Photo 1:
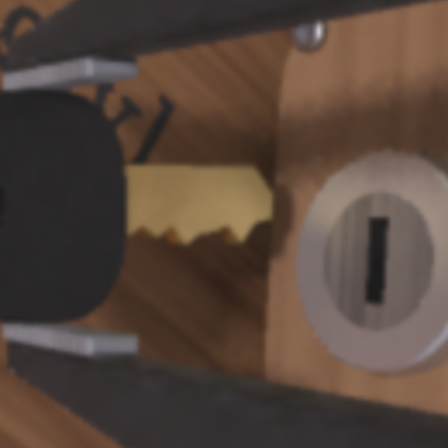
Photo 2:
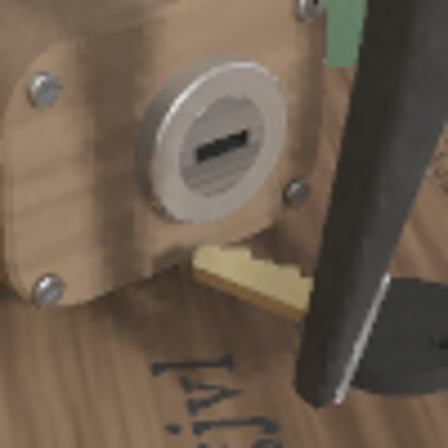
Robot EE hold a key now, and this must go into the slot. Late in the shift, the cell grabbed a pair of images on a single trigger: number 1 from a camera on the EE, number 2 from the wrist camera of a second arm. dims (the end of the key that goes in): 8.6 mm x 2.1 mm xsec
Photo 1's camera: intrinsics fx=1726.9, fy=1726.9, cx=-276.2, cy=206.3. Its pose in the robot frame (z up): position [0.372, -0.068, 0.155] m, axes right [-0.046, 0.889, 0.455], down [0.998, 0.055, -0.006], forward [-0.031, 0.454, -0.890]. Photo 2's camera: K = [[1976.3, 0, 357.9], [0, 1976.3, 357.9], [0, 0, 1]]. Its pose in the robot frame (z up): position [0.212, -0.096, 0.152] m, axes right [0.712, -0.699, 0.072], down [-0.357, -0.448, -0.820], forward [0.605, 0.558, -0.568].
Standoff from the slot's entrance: 3.1 mm

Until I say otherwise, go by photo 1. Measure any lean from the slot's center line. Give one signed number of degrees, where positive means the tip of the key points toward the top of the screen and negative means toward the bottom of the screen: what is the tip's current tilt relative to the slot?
4.4

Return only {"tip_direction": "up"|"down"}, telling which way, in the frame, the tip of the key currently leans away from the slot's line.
{"tip_direction": "up"}
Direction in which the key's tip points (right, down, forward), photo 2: [-0.74, -0.31, 0.60]
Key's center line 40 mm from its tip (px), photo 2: (427, 345)
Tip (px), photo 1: (264, 206)
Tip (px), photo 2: (201, 254)
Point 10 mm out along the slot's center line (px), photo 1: (307, 253)
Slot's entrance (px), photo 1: (377, 260)

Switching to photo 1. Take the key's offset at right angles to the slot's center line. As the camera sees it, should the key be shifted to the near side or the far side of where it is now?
the near side

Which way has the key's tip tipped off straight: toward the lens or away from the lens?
Away from the lens, by 8.4°.

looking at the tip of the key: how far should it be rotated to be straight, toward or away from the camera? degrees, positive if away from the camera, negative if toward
-8.4°
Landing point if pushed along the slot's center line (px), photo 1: (285, 209)
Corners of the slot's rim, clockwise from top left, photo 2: (195, 147), (248, 128), (248, 145), (195, 164)
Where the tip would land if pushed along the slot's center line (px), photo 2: (187, 244)

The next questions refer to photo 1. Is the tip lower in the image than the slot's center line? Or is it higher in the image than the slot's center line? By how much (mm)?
Higher, 4.5 mm

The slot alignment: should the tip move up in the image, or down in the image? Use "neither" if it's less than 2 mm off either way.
Down
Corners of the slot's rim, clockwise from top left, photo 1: (369, 217), (389, 217), (384, 304), (364, 303)
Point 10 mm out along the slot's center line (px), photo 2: (270, 176)
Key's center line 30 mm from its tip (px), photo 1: (75, 206)
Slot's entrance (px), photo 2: (222, 146)
